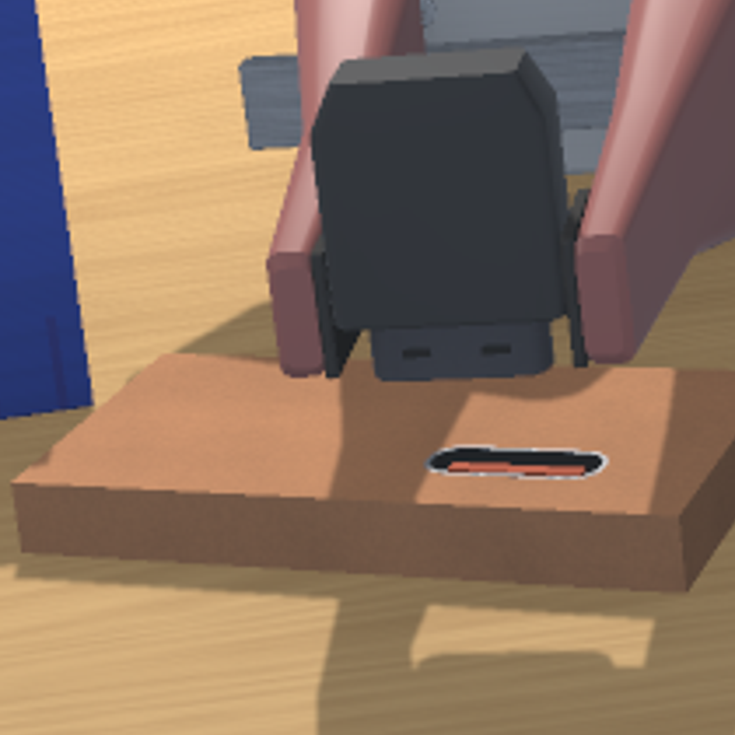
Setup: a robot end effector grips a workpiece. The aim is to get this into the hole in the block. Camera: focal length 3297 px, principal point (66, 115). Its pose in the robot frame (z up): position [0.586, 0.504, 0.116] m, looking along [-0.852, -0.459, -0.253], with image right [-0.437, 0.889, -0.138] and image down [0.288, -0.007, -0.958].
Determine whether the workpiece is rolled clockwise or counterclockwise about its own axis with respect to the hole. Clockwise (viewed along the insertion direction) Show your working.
Across its leading end, its midline runs from (375, 372) to (554, 364)
Matched to the hole, that would run from (380, 365) to (550, 371)
So it's rolled about 11° counterclockwise
Answer: counterclockwise

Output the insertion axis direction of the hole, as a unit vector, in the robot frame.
[0.00, 0.00, -1.00]

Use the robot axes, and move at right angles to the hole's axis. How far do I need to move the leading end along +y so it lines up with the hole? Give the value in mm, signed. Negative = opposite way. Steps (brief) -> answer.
Move right ≈ 4.9 mm, along [-0.36, 0.93, 0.00]
Move to the far side ≈ 13.4 mm, along [-0.93, -0.36, 0.00]
y: 4.9 × 0.93 + 13.4 × -0.36 = -0.3 mm
Answer: -0.3

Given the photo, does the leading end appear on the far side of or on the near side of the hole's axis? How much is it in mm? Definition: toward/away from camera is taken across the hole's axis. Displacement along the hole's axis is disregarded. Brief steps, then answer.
Leading end at (464, 368), hole at (515, 462)
Gap along the axis ≈ 18.1 mm
Pushed straight in, it lands at (480, 506)
Its miss has a component of 40.6 px to the near side
Scale that way ≈ 3.02 px/mm
Offset = 40.6 / 3.02 = 13.4 mm
Answer: near side, 13.4 mm

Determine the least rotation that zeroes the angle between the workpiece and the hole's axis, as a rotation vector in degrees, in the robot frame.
[0, -1, 0]

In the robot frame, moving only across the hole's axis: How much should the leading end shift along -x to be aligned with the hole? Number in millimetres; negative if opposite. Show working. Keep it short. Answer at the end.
Move right ≈ 4.9 mm, along [-0.36, 0.93, 0.00]
Move to the far side ≈ 13.4 mm, along [-0.93, -0.36, 0.00]
x: 4.9 × -0.36 + 13.4 × -0.93 = -14.2 mm
Answer: +14.2

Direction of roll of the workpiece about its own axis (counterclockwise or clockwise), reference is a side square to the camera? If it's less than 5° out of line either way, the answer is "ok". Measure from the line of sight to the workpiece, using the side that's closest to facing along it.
clockwise

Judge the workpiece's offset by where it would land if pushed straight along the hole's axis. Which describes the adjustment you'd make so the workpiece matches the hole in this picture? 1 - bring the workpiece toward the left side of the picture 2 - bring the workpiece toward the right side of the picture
2

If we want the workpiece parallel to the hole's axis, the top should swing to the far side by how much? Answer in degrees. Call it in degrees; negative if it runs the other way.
+1

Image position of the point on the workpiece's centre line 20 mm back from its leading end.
(445, 212)

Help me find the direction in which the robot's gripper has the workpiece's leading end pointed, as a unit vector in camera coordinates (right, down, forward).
[0.15, 0.95, 0.27]
